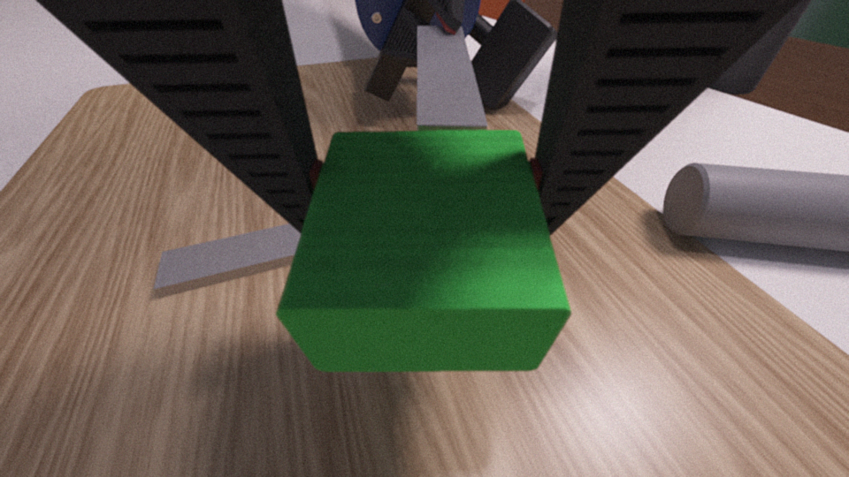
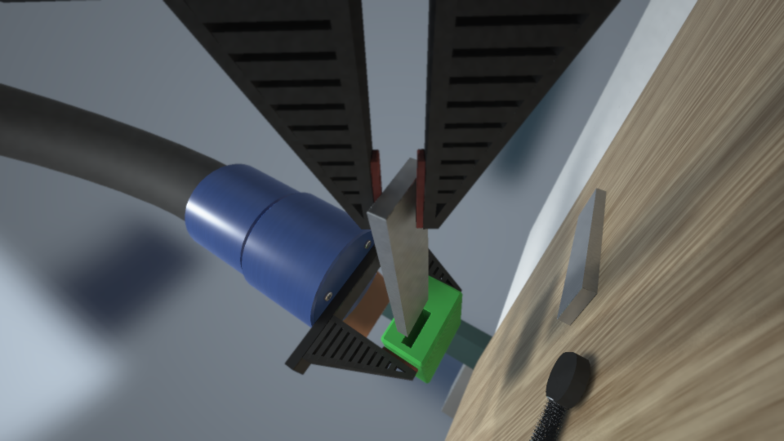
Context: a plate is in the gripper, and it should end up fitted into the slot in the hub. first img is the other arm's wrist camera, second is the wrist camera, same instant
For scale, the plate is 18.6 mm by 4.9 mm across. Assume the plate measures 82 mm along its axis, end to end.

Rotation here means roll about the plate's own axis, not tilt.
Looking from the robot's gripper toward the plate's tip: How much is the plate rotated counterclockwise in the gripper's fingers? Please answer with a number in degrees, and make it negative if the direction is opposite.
-30

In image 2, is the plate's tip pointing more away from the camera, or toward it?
away

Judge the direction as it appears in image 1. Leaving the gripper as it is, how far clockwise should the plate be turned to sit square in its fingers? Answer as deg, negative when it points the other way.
30
